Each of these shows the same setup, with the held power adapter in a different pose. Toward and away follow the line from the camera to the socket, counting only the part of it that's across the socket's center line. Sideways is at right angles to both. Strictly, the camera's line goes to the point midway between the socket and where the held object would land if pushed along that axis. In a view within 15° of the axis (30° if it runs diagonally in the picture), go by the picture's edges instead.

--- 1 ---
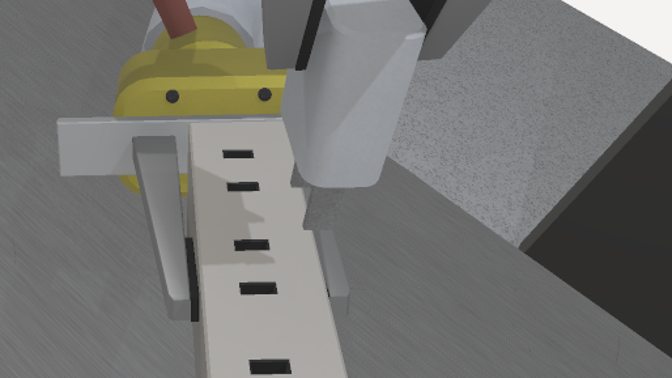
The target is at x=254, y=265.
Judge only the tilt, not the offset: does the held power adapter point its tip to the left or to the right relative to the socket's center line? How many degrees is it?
3 degrees left

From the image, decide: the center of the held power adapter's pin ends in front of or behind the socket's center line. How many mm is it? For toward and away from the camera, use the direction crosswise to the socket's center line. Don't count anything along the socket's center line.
3.9 mm behind

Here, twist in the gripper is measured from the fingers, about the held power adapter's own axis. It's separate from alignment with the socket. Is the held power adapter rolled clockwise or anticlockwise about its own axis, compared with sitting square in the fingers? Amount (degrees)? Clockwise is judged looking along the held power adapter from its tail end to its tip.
3 degrees anticlockwise

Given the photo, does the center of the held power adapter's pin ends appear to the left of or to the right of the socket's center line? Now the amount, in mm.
10.4 mm right

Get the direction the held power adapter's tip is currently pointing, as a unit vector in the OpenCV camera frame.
[-0.05, 0.77, 0.63]

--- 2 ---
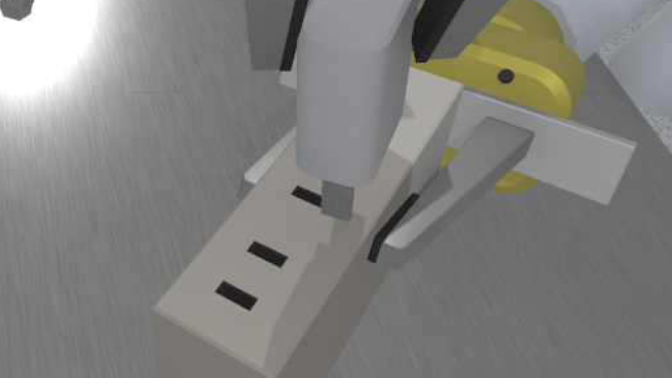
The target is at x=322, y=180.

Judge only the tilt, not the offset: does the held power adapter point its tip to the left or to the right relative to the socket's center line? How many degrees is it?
4 degrees right

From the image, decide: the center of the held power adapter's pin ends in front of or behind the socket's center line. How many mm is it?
8.6 mm in front

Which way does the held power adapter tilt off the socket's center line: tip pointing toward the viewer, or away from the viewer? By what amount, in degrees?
4 degrees away

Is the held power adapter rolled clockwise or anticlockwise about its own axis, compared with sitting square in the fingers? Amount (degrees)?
30 degrees clockwise

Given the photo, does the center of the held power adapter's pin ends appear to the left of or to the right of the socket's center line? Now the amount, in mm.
5.6 mm right

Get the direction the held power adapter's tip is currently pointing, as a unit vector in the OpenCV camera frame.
[0.12, 0.72, 0.69]

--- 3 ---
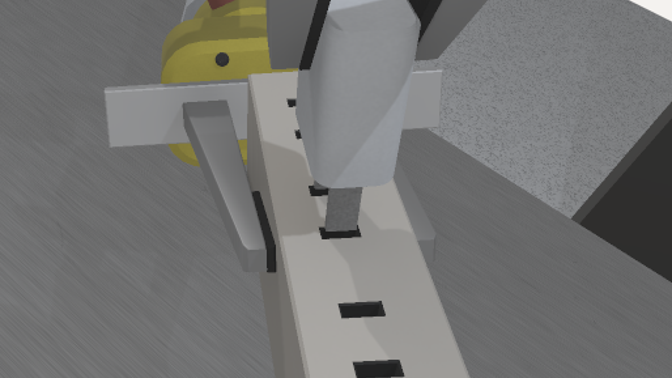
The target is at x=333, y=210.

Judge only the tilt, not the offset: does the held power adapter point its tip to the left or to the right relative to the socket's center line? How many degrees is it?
0 degrees

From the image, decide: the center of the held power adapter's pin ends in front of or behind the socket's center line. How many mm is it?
0.0 mm

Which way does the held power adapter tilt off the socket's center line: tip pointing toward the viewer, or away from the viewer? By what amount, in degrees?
0 degrees

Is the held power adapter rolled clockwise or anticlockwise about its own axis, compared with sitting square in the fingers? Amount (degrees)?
0 degrees

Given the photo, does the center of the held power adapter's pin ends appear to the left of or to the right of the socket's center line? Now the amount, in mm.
0.0 mm

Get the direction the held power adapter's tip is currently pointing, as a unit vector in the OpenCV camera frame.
[0.06, 0.78, 0.63]

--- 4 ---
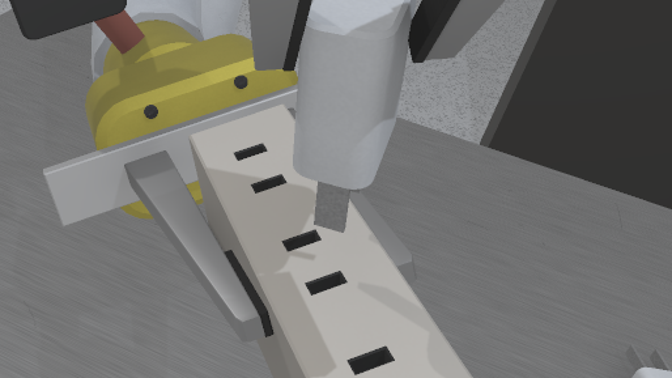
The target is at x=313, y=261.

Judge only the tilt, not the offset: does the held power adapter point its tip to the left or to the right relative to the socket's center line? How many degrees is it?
7 degrees left

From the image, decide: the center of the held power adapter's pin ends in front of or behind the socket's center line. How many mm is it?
6.6 mm behind

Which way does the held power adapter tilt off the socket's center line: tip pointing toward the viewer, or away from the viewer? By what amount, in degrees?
2 degrees toward

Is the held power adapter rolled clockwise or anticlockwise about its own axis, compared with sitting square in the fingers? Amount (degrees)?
27 degrees clockwise

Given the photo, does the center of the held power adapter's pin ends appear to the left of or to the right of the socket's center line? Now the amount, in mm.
6.0 mm right

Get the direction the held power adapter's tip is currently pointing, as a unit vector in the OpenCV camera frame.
[0.06, 0.78, 0.63]

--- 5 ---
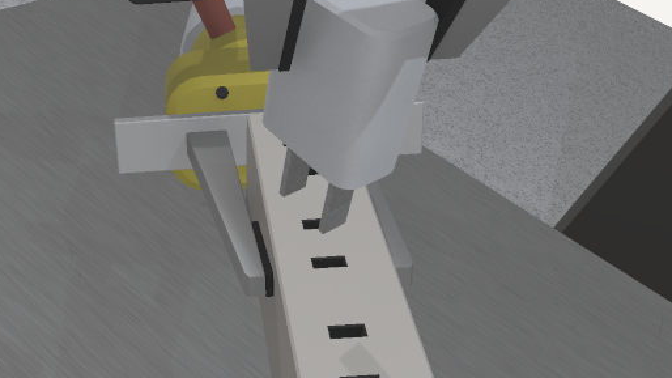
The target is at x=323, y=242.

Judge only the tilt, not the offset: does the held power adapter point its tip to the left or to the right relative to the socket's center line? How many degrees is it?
5 degrees left

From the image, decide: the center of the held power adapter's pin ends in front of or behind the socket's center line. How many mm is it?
13.1 mm in front

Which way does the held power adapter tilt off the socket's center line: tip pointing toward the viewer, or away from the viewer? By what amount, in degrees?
2 degrees toward

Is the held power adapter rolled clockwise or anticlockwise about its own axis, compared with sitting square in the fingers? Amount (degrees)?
31 degrees anticlockwise

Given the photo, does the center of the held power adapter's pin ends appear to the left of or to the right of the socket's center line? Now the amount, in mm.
3.5 mm left

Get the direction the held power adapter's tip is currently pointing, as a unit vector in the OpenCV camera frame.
[-0.03, 0.78, 0.62]

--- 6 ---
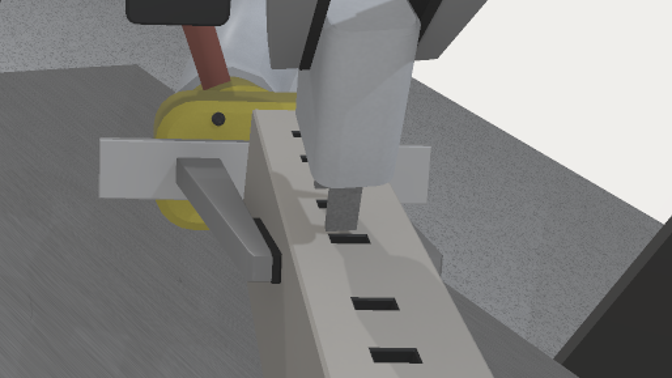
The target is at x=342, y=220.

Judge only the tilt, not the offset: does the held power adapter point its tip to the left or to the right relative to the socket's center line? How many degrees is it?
2 degrees right

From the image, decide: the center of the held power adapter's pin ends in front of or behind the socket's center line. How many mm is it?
1.3 mm behind

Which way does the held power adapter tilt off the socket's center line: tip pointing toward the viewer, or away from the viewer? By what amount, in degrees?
12 degrees away

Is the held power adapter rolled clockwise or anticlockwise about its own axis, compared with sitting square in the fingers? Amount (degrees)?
0 degrees

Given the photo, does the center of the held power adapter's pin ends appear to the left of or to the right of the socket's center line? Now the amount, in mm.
2.1 mm left

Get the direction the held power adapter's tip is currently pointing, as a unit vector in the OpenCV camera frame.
[0.06, 0.78, 0.63]

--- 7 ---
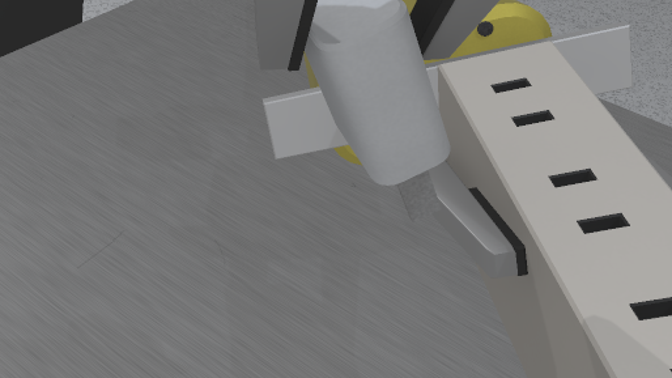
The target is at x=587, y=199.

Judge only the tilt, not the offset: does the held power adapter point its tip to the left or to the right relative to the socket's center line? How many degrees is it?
11 degrees right

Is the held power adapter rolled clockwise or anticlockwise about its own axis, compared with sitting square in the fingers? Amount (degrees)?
10 degrees anticlockwise

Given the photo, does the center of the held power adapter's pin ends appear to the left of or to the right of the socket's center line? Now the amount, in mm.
32.5 mm left

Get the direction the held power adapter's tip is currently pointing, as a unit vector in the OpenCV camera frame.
[0.43, 0.71, 0.56]
